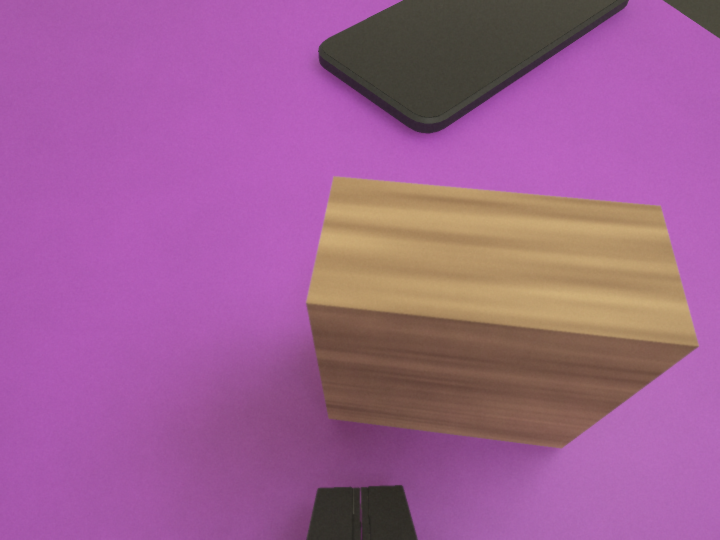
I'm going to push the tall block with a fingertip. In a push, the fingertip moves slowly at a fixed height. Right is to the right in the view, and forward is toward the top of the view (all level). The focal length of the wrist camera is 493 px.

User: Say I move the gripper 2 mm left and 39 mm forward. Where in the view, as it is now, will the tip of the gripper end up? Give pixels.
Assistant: (355, 362)

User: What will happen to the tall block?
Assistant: It slides, and turns clockwise by about 30° (seen from above).

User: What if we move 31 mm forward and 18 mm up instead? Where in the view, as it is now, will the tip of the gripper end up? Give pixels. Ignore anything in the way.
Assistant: (360, 365)

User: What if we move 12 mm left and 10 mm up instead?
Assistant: (306, 508)
